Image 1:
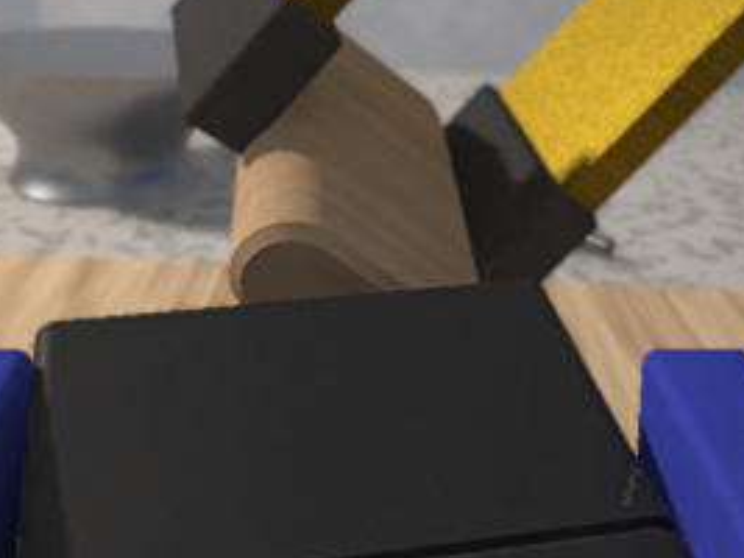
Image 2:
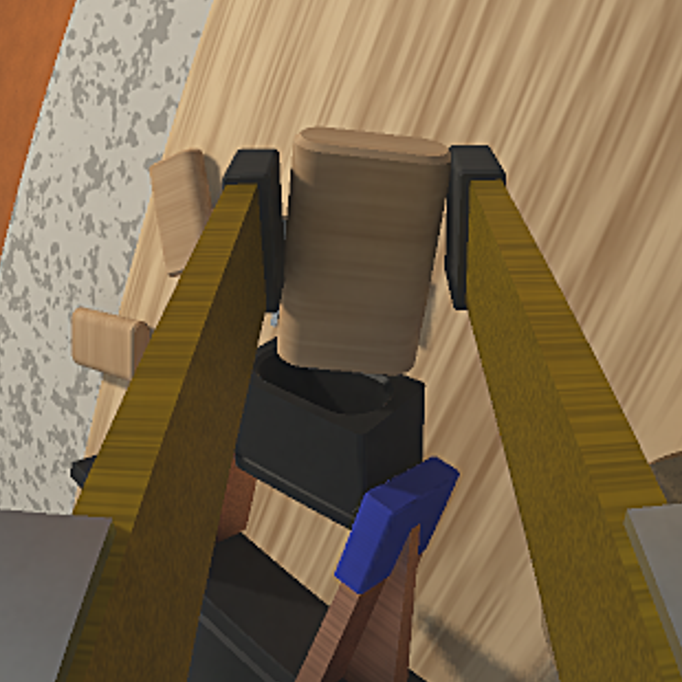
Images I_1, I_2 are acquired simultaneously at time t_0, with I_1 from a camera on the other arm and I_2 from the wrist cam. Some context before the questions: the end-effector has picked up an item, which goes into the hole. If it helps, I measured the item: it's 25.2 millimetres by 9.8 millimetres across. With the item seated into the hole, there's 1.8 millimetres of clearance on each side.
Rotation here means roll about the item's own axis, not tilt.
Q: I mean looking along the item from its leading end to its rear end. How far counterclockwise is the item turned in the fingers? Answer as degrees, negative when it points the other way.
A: 0
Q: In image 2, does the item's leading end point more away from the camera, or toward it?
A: Away
